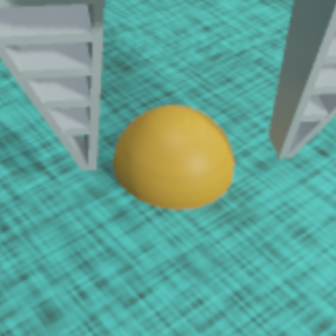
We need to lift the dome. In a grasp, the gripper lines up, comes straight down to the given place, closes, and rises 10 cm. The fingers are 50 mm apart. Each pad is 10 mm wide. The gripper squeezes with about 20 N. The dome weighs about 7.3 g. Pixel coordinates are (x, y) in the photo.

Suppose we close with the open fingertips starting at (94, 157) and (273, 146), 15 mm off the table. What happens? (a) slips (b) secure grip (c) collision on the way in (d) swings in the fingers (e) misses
a
